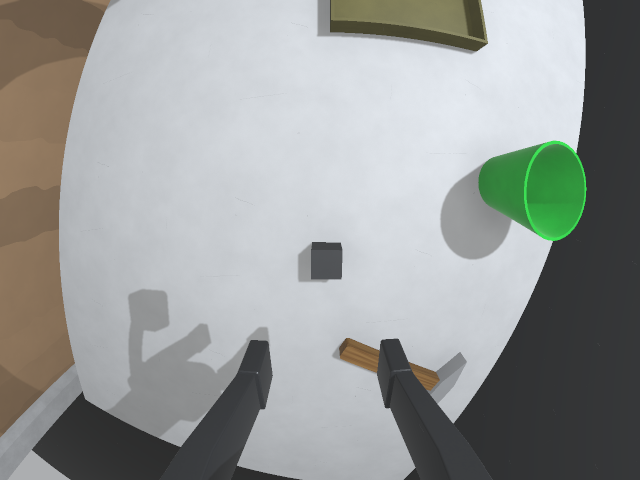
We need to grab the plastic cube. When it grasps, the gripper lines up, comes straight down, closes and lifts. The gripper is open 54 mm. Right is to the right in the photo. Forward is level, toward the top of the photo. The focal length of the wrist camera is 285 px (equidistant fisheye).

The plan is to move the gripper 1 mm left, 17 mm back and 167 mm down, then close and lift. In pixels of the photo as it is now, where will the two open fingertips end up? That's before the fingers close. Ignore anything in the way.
(297, 273) and (348, 273)

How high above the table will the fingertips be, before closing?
19 mm

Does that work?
Yes
